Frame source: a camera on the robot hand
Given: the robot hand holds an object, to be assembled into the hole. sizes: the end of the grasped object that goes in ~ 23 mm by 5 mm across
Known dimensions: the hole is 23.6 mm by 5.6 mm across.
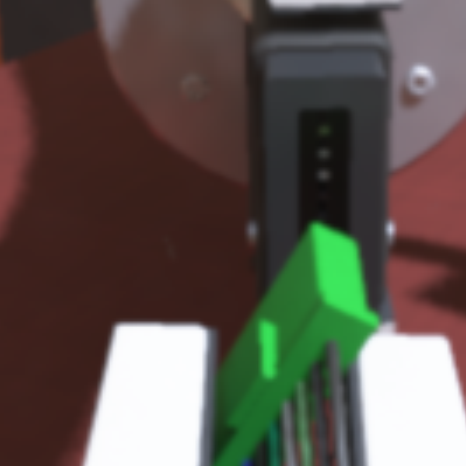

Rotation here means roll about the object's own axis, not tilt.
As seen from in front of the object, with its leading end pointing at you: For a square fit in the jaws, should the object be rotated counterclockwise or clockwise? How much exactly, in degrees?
26° clockwise
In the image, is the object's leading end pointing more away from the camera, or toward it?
Away
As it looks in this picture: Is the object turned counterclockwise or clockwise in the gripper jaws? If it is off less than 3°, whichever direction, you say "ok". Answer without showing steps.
Clockwise
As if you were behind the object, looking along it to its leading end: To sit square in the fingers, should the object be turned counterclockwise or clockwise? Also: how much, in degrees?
26° counterclockwise
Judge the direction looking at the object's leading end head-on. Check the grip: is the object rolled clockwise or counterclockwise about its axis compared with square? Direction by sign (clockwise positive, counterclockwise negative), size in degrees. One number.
-26
